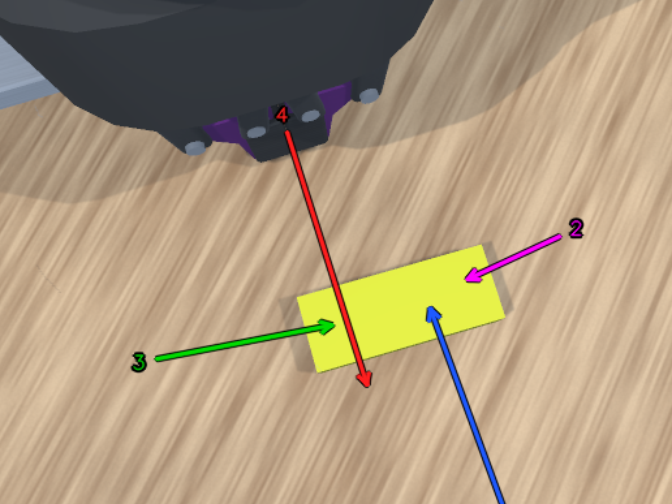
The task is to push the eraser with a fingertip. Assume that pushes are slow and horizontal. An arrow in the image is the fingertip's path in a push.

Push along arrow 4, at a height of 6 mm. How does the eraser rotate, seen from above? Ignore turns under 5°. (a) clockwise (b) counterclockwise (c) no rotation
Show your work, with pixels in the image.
The push goes from (287, 132) to (366, 384).
In the image, it goes mostly down.
The center of mass is at (399, 309).
The push's line passes left of the center of mass.
Pushing down, left of the center of mass, turns it counterclockwise.
Answer: b
